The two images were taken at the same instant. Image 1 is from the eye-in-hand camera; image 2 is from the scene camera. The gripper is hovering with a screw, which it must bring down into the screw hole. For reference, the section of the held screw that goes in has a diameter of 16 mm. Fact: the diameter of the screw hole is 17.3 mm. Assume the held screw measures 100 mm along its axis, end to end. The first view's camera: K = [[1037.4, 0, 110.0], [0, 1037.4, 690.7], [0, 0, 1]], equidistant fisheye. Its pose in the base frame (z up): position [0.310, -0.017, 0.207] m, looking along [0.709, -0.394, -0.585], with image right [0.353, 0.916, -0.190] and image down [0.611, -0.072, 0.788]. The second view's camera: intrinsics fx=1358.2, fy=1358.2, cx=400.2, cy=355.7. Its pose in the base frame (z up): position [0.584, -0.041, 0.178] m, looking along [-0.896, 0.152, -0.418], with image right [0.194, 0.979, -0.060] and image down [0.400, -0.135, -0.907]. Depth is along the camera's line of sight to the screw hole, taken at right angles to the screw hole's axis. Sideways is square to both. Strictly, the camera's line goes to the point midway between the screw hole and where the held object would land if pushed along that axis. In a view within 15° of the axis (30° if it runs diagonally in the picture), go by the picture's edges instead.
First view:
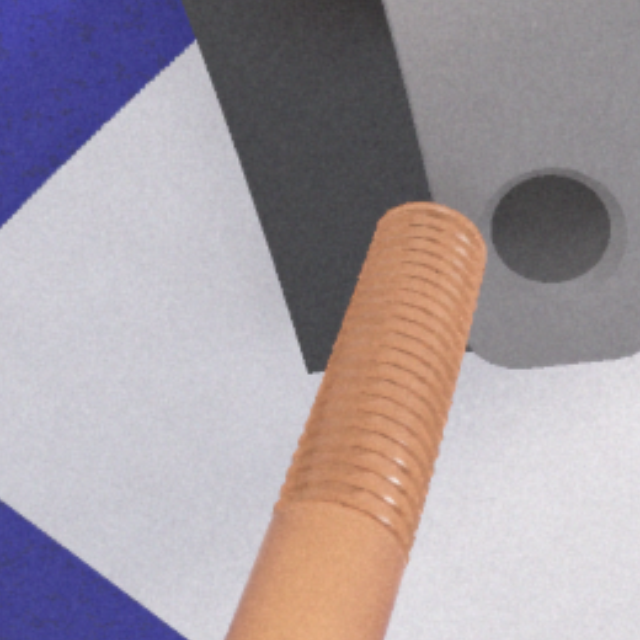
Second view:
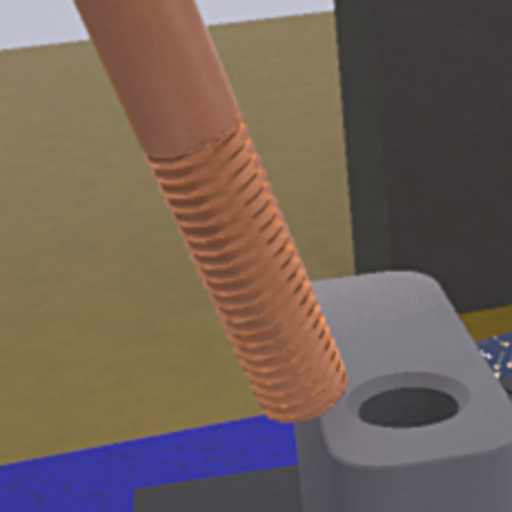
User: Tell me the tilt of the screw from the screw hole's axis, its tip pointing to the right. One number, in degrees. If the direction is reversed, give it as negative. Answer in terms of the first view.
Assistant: 16
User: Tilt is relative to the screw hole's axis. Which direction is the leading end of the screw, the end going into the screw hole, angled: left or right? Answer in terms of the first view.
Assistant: right
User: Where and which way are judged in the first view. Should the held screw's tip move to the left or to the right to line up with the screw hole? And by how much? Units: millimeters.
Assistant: Right, 16.8 mm
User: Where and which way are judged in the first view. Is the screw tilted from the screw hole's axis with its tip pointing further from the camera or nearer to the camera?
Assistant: Nearer
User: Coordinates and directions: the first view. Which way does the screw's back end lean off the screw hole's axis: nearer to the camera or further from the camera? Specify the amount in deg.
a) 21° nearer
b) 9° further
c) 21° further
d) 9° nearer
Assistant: b
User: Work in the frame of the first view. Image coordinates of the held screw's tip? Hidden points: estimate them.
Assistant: [431, 244]
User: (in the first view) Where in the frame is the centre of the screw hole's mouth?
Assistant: [553, 237]
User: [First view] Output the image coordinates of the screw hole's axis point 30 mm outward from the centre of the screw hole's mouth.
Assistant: [588, 356]
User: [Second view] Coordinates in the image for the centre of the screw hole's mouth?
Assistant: [407, 398]
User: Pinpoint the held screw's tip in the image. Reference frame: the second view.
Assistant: [305, 394]
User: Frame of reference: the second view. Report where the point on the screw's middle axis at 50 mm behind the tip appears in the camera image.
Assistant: [195, 139]
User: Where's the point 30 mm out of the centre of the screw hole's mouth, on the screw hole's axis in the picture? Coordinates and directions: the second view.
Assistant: [397, 231]
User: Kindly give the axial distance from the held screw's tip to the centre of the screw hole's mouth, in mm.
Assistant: 2.4 mm
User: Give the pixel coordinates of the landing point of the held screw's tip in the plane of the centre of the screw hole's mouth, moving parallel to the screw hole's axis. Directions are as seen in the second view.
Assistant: [306, 406]
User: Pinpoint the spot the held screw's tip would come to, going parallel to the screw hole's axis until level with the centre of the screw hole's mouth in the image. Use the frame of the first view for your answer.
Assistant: [430, 237]
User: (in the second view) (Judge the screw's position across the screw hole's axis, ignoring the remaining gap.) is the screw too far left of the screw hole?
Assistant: yes
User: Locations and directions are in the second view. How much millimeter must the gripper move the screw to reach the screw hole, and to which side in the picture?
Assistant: 17.1 mm to the right
